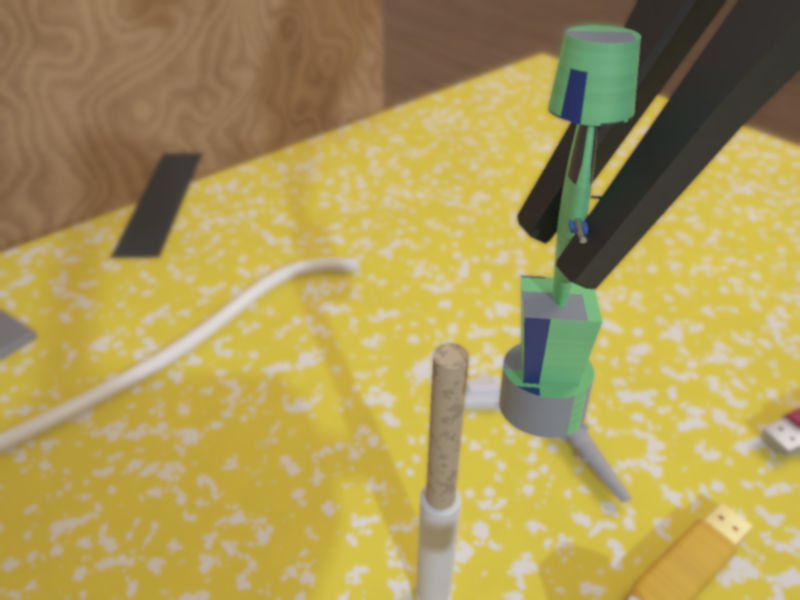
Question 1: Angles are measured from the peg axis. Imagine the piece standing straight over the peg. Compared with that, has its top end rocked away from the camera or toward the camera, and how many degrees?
Away from the camera, 5.4 degrees.
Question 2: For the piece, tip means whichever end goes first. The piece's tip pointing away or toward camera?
toward
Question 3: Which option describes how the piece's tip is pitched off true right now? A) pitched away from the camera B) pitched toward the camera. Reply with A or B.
B
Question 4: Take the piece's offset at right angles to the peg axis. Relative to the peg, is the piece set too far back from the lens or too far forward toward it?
Too far forward toward the lens, 12.7 mm.
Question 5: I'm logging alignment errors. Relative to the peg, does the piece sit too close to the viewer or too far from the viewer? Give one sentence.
It sits too close to the viewer.
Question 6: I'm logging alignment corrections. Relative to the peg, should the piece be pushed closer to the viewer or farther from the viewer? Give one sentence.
It should be pushed farther from the viewer.
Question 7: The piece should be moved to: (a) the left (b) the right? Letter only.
a
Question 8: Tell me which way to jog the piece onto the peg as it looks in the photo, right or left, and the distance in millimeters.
Left, 19.8 millimeters
